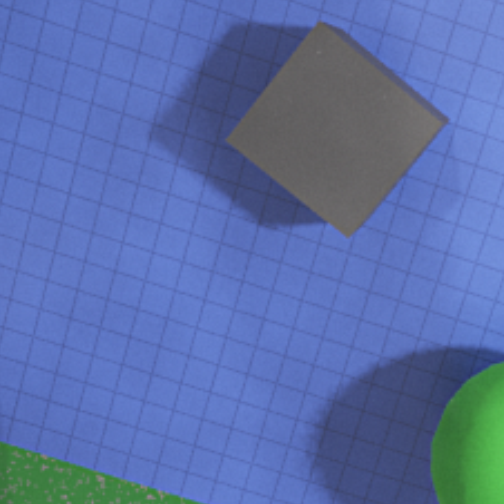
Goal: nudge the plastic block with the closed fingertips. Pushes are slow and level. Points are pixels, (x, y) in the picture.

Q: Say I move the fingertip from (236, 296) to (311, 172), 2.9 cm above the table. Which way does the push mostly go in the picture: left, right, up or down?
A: up

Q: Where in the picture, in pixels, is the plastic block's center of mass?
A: (345, 129)

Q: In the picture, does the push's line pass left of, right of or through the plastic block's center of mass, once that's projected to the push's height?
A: Through it

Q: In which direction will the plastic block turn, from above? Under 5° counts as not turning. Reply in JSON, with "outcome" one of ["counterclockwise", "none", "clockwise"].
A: {"outcome": "none"}
